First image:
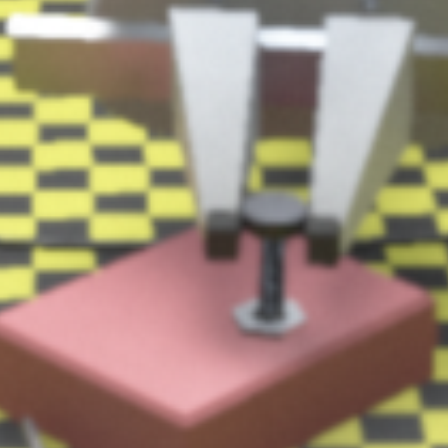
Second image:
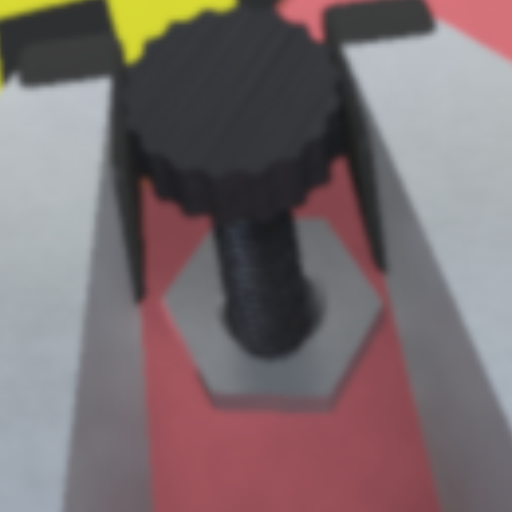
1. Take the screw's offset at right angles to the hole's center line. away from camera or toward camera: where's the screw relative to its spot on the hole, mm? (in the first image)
away from camera, 2.1 mm
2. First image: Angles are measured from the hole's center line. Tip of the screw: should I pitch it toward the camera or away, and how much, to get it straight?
Toward, 2°
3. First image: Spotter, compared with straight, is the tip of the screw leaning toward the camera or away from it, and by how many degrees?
Away from the camera, 2°
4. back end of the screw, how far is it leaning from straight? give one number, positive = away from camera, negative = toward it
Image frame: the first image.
-2°
